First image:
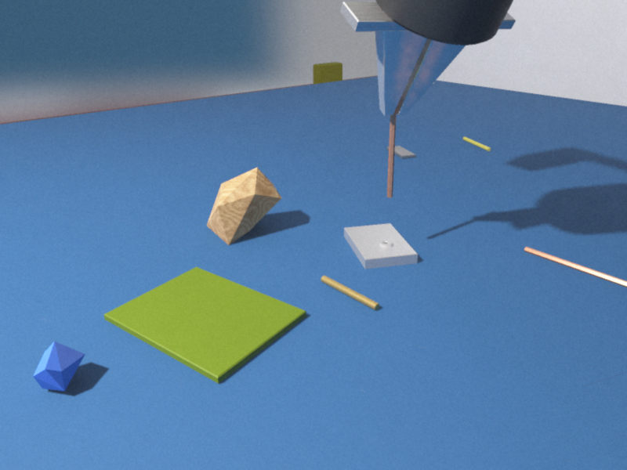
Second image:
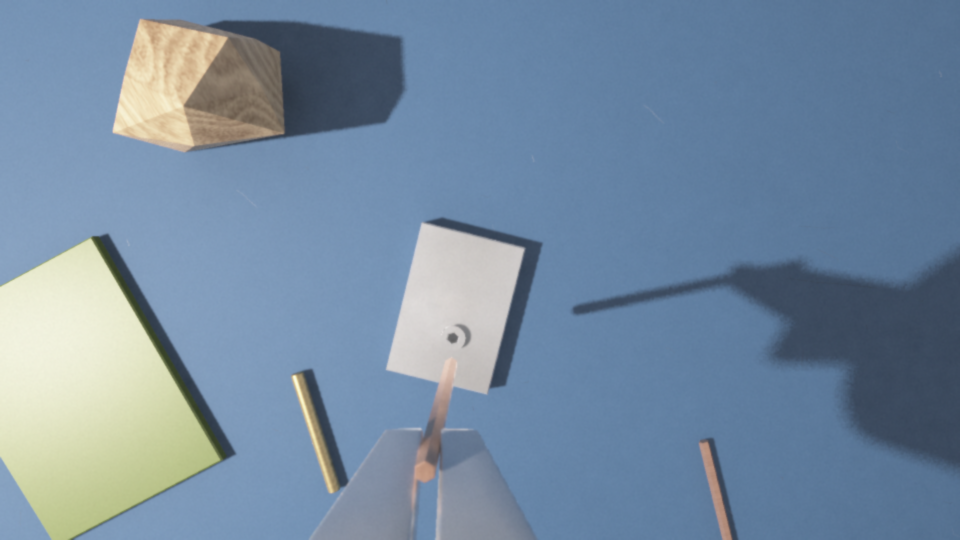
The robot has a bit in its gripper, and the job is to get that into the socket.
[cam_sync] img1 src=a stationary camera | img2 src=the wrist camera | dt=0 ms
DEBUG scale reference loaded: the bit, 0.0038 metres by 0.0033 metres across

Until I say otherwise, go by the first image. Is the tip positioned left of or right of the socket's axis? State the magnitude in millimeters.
Right, 0.9 mm
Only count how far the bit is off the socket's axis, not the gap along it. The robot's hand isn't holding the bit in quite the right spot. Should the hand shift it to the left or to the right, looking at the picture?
It should shift it to the left.
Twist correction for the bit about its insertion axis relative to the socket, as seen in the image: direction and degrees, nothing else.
clockwise 13.2°
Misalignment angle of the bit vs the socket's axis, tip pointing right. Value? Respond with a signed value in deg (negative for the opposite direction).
0.9
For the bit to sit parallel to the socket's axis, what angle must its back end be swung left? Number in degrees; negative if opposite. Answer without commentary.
-0.9
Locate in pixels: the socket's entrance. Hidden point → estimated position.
(385, 242)
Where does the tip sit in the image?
(389, 197)
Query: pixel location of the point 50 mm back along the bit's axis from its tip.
(392, 124)
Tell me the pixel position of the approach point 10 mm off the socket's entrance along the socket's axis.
(386, 229)
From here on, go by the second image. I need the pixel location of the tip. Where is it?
(451, 363)
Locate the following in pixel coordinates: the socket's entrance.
(452, 338)
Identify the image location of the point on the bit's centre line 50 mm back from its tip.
(436, 424)
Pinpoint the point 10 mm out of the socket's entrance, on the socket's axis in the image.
(451, 344)
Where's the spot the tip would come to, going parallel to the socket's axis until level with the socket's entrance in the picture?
(455, 339)
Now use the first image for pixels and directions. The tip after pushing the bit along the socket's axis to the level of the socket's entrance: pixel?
(387, 242)
